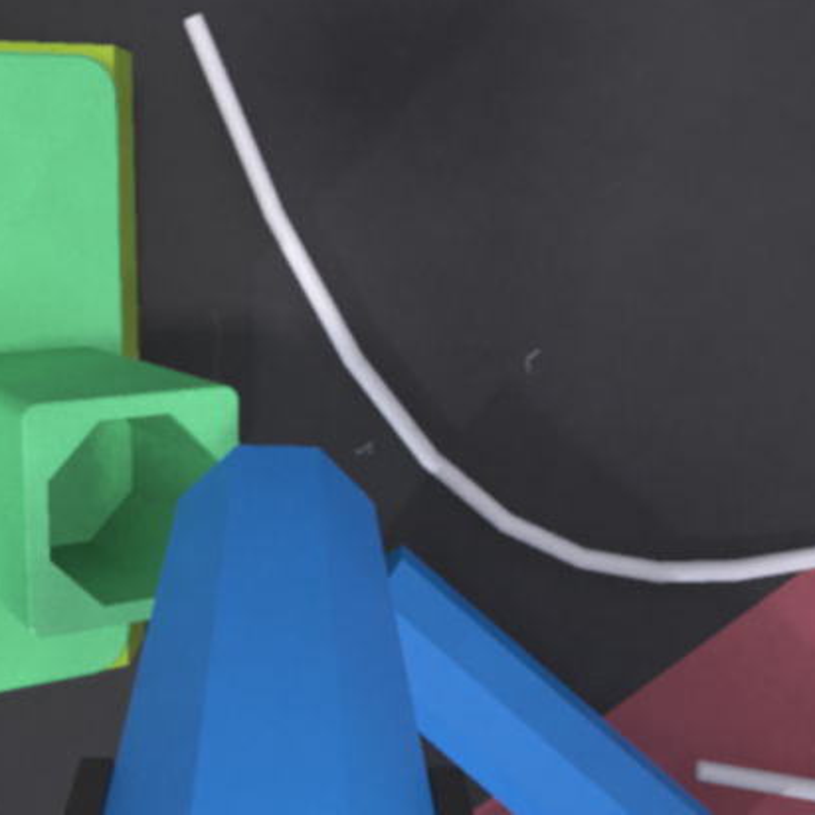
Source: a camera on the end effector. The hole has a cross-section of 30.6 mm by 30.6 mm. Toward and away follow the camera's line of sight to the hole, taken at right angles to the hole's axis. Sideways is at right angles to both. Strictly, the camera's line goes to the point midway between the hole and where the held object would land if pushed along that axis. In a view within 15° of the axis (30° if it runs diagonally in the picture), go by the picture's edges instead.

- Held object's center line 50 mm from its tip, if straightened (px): (505, 649)
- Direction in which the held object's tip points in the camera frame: [0.02, -0.21, 0.98]
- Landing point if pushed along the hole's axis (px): (153, 481)

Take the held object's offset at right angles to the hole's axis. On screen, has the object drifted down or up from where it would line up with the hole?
Up

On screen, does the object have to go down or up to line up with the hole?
Down
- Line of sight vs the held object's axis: 20.2°
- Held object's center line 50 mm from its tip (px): (271, 711)
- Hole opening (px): (137, 509)

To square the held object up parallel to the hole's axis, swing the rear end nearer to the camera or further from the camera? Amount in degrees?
Further, 23.5°

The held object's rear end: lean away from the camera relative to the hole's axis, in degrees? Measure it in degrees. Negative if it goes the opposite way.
-23.5

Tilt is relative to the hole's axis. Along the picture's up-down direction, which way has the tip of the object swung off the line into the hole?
Upward

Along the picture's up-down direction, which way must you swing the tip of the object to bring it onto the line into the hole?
Downward
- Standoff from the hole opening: 41 mm
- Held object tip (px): (275, 539)
